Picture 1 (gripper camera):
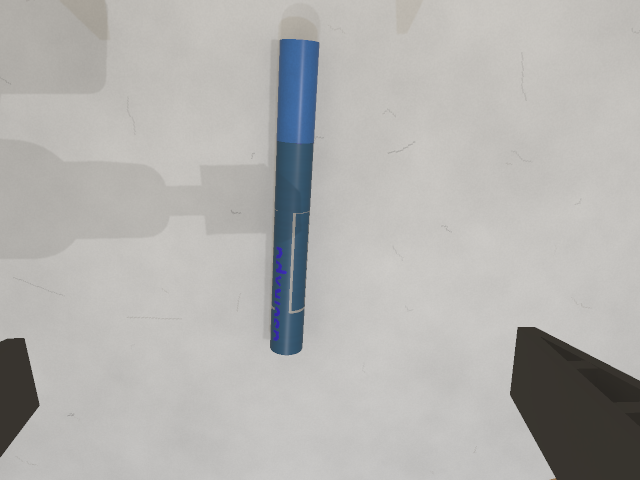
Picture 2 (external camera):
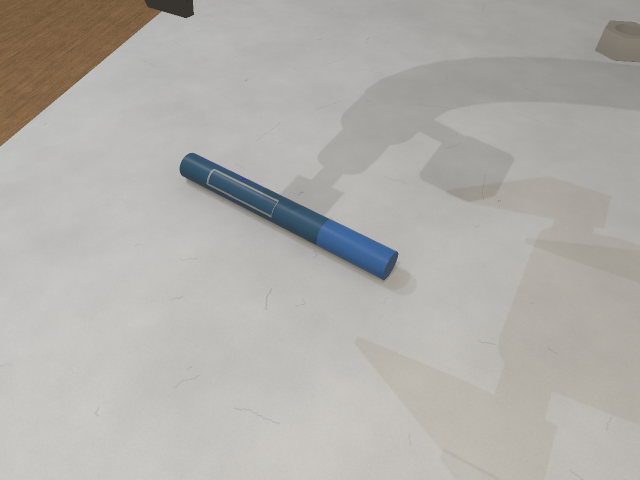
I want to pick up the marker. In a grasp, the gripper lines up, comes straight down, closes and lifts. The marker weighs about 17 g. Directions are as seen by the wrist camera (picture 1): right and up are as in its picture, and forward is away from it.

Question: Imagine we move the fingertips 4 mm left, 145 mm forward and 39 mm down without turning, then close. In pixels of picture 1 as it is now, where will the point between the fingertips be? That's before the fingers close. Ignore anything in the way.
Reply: [292, 368]

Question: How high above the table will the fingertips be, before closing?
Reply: 6 mm

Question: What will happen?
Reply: The fingers miss it, and close on air.

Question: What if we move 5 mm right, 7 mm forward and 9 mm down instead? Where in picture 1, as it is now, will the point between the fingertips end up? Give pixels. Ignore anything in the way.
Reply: [298, 399]

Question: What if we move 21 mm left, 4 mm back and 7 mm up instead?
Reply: [164, 335]
